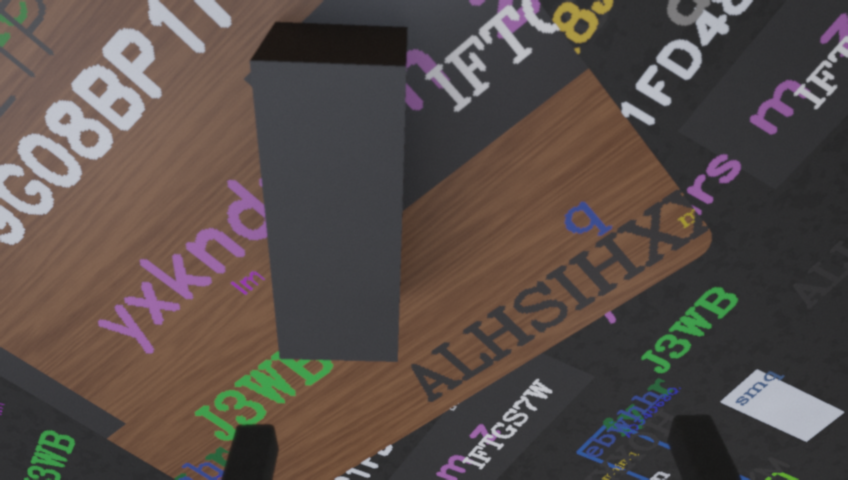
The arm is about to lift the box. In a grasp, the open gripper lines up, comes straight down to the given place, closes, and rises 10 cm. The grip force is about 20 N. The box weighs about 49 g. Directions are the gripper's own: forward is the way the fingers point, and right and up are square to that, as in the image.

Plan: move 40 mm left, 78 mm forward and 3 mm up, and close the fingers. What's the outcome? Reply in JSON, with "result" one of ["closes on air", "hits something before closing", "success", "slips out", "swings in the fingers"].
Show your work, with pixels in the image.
Open fingertips: [192, 237] and [466, 231]
Their height above the table: 44 mm
Way in: clear.
Between the pads: nothing. They close 3 mm short of it.
Answer: {"result": "closes on air"}
